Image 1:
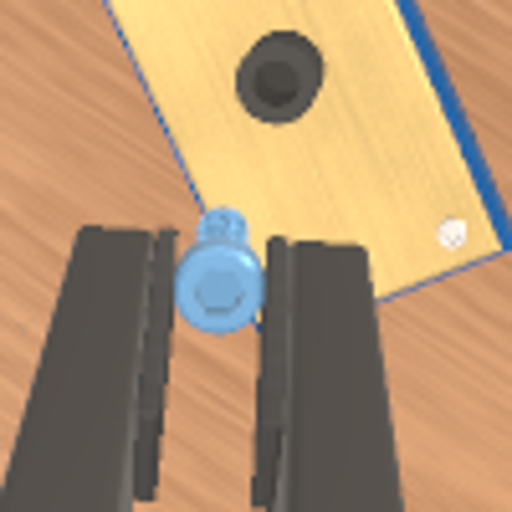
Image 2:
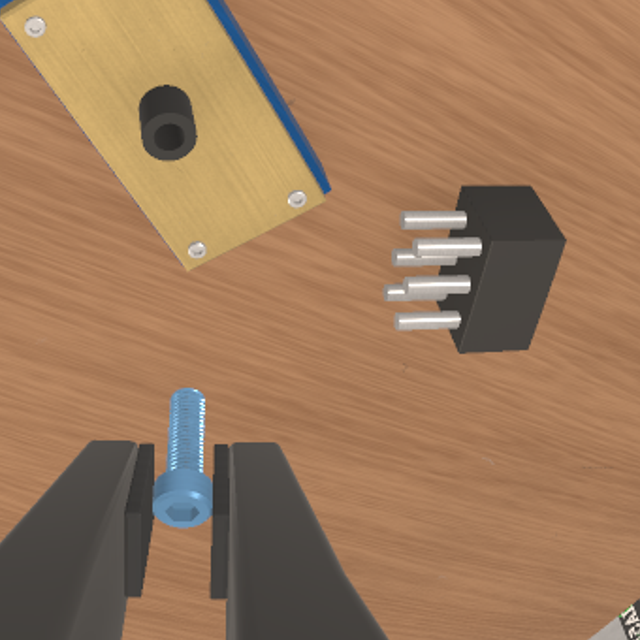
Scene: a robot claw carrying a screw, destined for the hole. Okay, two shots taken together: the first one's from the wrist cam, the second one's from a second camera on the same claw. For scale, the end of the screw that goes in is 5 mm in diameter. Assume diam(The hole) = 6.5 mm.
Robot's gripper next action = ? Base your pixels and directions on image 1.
Swing the screw's rear end 7 deg left, pivoting on its leading end. Move the screw 2.8 mm left and 1.7 mm up in the image. Then slide it straight in.
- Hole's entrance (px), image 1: (276, 83)
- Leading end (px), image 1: (223, 230)
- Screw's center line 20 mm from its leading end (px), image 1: (218, 291)
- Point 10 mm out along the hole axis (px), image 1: (268, 95)
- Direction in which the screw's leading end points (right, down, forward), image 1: [0.10, -0.29, 0.95]
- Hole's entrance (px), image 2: (169, 137)
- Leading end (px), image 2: (187, 399)
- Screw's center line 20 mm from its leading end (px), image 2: (182, 509)
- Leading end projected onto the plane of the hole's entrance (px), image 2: (155, 131)
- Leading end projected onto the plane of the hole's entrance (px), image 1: (296, 96)
